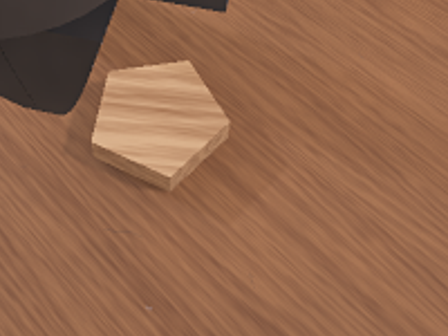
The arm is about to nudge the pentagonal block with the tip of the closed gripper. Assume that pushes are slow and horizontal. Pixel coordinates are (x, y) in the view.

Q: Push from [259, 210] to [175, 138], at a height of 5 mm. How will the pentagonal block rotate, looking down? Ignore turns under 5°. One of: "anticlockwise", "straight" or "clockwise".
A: straight
